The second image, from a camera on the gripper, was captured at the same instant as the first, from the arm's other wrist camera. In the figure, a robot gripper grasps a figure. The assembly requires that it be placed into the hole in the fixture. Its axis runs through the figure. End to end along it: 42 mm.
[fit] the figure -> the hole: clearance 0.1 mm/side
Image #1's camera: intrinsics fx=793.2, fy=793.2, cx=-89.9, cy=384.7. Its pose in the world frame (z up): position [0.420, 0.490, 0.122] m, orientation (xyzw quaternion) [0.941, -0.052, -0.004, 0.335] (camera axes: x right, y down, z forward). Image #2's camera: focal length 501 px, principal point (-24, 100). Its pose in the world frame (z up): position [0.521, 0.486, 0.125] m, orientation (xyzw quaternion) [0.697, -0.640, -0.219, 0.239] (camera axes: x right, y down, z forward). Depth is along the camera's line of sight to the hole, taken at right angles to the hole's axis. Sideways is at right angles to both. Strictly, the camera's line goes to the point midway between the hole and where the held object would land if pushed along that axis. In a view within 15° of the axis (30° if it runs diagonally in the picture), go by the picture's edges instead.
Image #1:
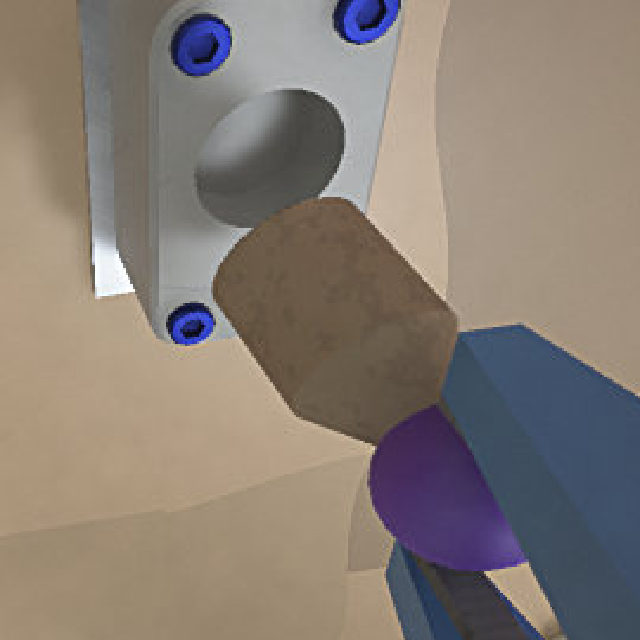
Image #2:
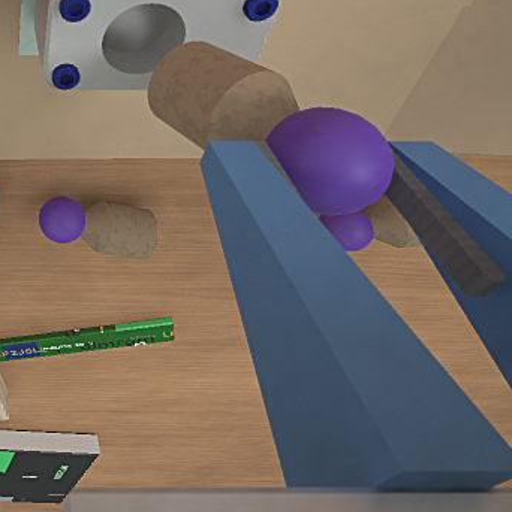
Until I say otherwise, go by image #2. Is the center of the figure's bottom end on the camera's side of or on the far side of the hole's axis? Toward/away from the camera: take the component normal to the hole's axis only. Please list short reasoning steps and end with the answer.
Image #2: leading end at (184, 82), hole at (143, 40)
Image #1: leading end at (281, 254), hole at (269, 162)
Let g be the gap along the axis, d the offset away from image #2's camera, and s the offset to the right in image #2
s ≈ 3.4 mm
In image #2 it looks 11.9 mm out along the axis: 0.58 g + 0.81 d - 0.02 s = 11.9
In image #1 it looks -5.8 mm across the axis (right is positive): -1.0 d - 0.08 s = -5.8
Solving: g = 12.9 mm, d = 5.5 mm
Answer: far side
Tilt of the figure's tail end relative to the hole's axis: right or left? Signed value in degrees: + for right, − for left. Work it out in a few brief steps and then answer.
Leading end at (184, 82)
30 mm back along its center line: (305, 150)
If it were straight, that would be at (243, 186)
The difference has a component of 73.7 px right
At about 6.7 px/mm, that's 73.7 / 6.7 = 11.0 mm
Its tail end leans asin(11.0 / 30) = 22° that way, so its leading end points left
Answer: 22
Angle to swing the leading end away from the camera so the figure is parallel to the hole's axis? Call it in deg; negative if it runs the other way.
-1
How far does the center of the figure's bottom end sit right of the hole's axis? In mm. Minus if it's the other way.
3.4
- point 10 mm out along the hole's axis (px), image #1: (300, 196)
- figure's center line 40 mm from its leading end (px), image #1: (513, 544)
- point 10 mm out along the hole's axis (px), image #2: (155, 64)
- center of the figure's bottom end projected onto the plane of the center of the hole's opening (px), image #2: (166, 50)
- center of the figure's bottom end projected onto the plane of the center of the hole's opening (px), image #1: (244, 207)
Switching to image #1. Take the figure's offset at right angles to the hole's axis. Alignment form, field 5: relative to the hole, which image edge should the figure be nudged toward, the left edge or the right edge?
Right edge
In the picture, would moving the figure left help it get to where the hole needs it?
No
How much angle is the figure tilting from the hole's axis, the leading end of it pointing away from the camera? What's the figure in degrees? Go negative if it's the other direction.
-22
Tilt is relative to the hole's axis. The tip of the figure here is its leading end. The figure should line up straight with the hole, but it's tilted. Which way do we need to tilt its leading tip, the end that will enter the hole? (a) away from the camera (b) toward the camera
a
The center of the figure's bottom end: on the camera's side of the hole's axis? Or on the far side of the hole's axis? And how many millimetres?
far side, 3.3 mm
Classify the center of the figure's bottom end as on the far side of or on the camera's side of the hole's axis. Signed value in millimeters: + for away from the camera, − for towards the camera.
3.3
